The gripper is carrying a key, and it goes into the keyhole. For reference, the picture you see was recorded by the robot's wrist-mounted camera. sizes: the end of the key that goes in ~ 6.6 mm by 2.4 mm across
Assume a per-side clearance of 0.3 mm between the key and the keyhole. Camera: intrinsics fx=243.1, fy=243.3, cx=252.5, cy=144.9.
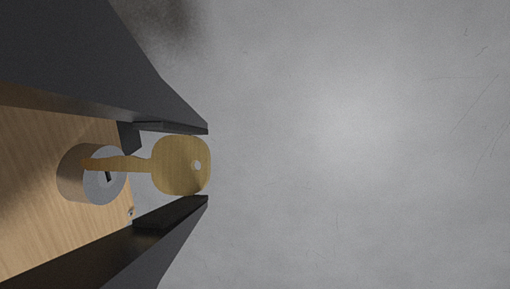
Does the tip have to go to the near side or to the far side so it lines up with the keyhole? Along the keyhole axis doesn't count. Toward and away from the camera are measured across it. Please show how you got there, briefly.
Tip at (83, 161), keyhole at (107, 174)
Gap along the axis ≈ 2.2 mm
Pushed straight in, it lands at (78, 161)
Its miss has a component of 31.7 px to the near side
Scale that way ≈ 1.73 px/mm
Offset = 31.7 / 1.73 = 18.3 mm
Answer: far side
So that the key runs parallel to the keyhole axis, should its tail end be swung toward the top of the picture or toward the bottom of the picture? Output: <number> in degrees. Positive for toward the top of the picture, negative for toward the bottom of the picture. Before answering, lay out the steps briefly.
Tip at (83, 161)
50 mm back along its center line: (198, 165)
If it were straight, that would be at (199, 174)
The difference has a component of 9.0 px toward the top of the picture
At about 2.68 px/mm, that's 9.0 / 2.68 = 3.4 mm
Its tail end leans asin(3.4 / 50) = 4° that way, so its tip points toward the bottom of the picture
Answer: -4
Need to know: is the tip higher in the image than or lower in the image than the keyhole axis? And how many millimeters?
4.4 mm higher
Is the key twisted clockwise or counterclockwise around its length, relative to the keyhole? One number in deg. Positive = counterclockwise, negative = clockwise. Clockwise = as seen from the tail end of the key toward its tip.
-23
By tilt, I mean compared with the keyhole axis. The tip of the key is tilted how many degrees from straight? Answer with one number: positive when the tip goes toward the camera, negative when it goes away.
-2°
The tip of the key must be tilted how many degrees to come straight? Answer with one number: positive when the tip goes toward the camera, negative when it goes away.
+2°
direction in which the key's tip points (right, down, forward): [-0.98, -0.01, 0.17]
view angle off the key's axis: 45 deg
